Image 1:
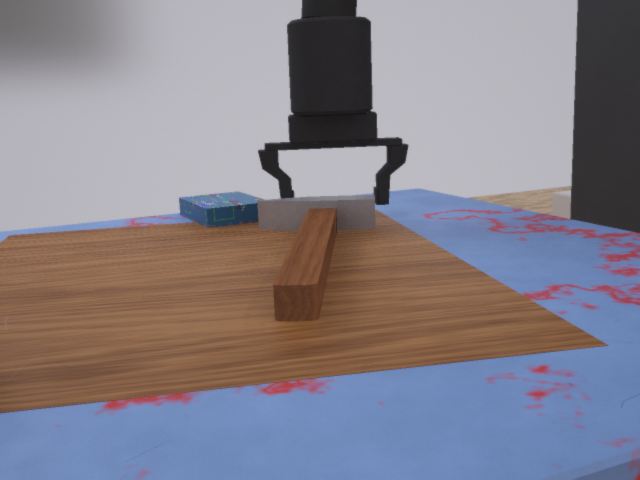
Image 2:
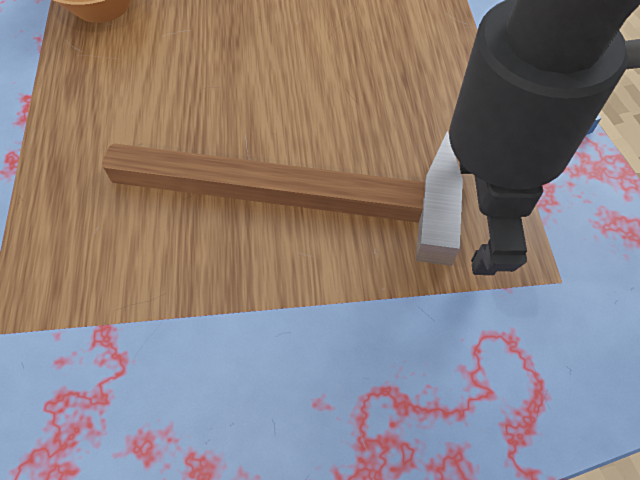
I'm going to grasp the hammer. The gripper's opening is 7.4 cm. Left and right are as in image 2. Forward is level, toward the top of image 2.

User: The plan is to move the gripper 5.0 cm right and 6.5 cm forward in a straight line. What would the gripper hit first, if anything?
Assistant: The deck of cards
